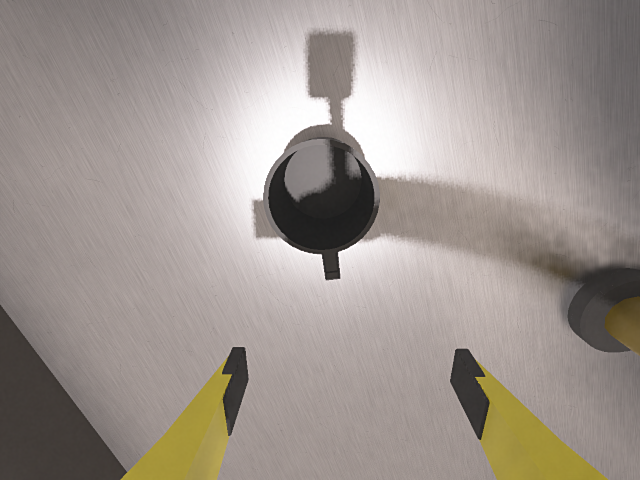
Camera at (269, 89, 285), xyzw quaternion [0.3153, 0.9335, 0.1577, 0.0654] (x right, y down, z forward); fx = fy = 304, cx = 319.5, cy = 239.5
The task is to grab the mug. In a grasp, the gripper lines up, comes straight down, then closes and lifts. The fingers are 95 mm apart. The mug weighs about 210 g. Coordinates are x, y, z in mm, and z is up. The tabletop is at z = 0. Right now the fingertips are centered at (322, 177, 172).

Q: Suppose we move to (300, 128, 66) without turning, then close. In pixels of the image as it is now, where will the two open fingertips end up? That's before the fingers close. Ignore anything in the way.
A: (261, 203) and (390, 203)

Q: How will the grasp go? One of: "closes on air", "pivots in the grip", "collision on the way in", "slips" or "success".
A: success

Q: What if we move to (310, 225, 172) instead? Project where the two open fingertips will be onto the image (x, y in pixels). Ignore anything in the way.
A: (331, 414) and (523, 417)

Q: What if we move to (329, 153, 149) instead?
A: (218, 310) and (400, 311)

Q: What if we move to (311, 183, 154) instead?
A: (279, 335) and (463, 337)

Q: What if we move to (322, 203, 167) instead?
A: (284, 390) and (474, 392)

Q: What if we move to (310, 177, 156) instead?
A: (272, 330) and (461, 331)

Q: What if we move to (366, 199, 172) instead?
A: (214, 431) and (397, 434)

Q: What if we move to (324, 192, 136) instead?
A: (277, 339) and (439, 341)
